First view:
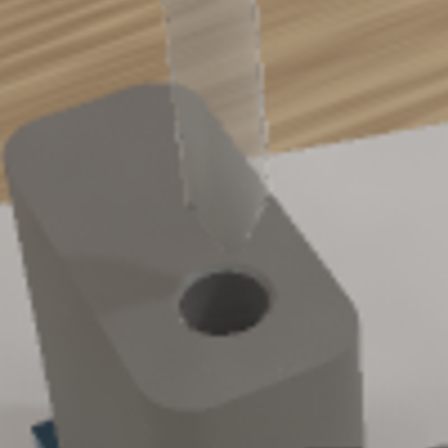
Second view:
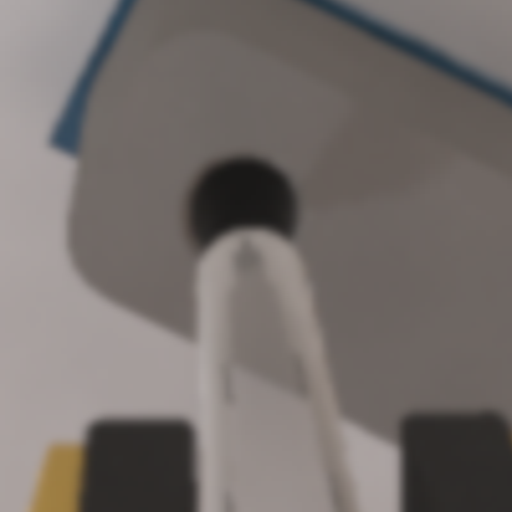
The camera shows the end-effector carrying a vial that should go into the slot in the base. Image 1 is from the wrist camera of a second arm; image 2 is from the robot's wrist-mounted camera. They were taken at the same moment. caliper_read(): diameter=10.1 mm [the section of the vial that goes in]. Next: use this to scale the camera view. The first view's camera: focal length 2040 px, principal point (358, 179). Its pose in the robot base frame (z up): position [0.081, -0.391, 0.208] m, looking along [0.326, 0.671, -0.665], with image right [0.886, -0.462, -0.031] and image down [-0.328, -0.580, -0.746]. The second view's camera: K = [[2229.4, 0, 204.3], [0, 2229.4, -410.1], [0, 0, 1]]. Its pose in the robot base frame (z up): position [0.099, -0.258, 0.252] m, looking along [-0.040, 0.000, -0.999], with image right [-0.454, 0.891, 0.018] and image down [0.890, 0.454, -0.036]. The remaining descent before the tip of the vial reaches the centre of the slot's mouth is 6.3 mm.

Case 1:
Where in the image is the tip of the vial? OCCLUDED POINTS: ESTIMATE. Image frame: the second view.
(247, 259)

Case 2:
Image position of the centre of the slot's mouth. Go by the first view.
(223, 298)

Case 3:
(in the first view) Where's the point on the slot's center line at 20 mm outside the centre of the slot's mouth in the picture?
(210, 174)

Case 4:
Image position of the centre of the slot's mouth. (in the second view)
(244, 214)

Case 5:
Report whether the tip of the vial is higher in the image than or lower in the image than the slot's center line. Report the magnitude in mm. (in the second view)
lower, 2.7 mm

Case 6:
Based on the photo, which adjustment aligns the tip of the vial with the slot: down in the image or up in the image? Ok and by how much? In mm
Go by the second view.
up, 2.7 mm

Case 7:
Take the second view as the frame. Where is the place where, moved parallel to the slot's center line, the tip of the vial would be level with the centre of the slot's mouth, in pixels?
(245, 242)

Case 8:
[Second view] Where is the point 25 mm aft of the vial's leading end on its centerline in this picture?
(259, 340)

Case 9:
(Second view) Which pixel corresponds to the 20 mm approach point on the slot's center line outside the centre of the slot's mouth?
(252, 269)

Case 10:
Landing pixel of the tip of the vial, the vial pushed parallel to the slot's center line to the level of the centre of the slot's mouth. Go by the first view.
(236, 285)

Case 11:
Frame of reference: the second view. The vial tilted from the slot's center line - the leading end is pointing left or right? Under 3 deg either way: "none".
none

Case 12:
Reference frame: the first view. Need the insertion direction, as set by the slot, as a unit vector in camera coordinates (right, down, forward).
[0.03, 0.75, 0.67]

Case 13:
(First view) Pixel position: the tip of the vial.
(233, 247)

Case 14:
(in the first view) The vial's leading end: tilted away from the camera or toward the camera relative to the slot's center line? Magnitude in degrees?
toward, 0.1 deg
